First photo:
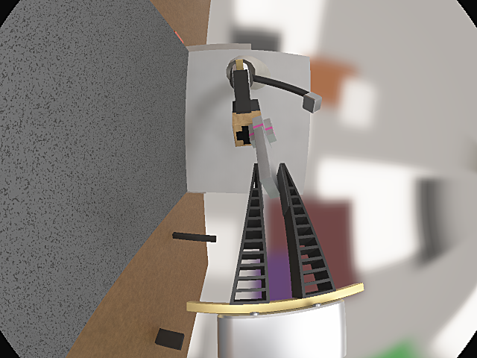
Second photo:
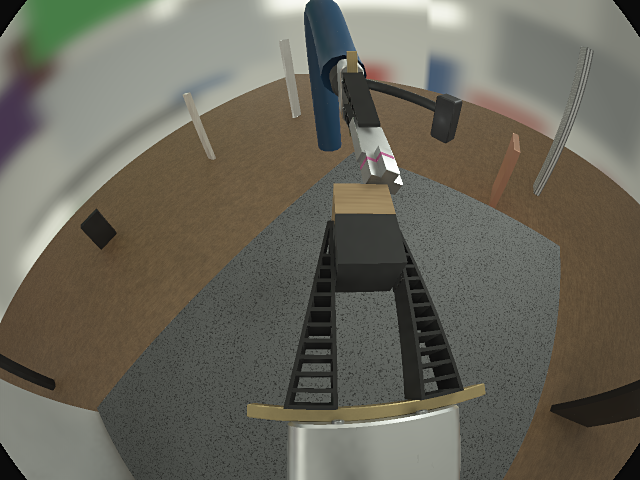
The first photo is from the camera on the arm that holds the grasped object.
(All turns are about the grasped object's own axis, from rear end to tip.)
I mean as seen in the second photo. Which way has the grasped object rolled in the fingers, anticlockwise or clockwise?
Clockwise
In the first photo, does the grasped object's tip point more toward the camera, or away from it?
Away
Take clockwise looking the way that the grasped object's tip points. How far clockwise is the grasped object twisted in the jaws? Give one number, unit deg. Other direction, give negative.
-24
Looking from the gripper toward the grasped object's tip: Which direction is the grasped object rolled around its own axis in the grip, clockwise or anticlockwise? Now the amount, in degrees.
Anticlockwise, 24°
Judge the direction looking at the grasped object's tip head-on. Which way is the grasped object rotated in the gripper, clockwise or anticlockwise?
Clockwise
